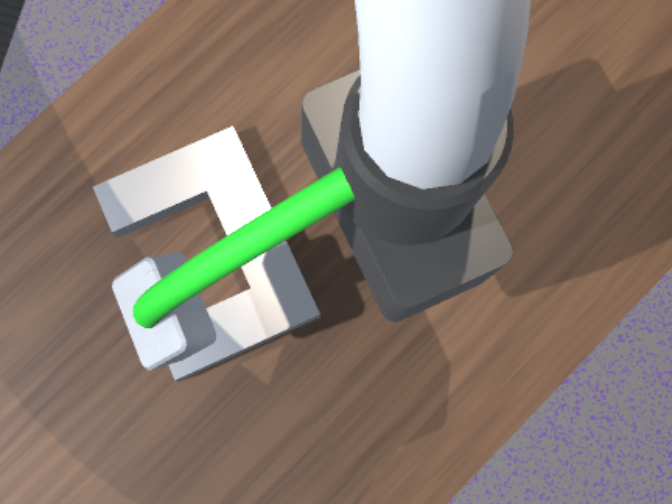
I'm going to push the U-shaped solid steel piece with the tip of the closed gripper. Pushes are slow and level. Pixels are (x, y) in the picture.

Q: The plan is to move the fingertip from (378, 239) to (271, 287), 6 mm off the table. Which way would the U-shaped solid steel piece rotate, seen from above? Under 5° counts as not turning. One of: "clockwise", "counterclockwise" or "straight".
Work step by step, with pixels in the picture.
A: In the picture, it goes mostly left.
The center of mass is at (218, 246).
The push's line passes below the center of mass.
Pushing left, below the center of mass, turns it clockwise.
Answer: clockwise
